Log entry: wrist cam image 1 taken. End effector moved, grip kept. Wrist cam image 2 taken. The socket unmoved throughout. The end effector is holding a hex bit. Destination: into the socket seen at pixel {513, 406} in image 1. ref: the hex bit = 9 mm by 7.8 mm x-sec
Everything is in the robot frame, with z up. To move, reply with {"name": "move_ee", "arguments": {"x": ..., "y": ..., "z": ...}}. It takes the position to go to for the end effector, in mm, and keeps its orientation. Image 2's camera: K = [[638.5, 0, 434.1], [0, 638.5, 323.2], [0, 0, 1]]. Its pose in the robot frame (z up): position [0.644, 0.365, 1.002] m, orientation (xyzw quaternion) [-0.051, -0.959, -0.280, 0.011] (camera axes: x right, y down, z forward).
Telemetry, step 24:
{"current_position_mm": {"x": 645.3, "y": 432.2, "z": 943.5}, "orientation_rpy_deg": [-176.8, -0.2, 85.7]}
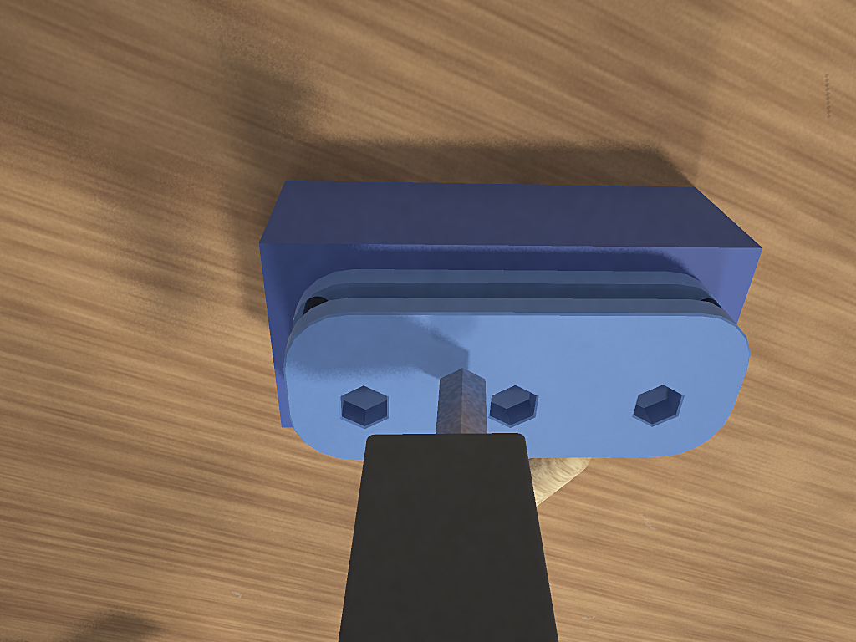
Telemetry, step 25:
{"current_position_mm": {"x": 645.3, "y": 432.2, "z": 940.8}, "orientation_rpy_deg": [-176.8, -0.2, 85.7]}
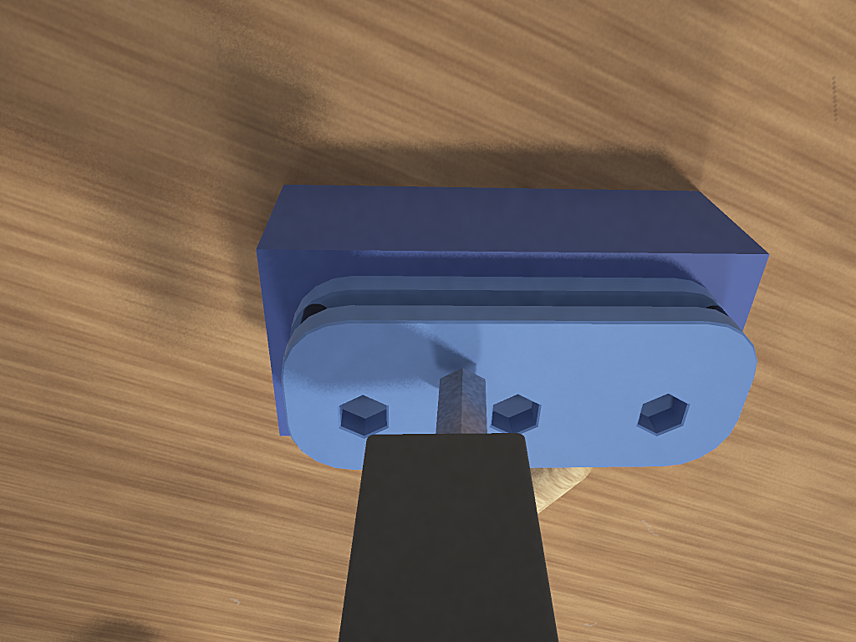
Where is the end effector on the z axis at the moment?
940.8 mm

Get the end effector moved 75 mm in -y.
{"name": "move_ee", "arguments": {"x": 645.3, "y": 357.2, "z": 940.8}}

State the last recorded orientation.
[-176.8, -0.2, 85.7]
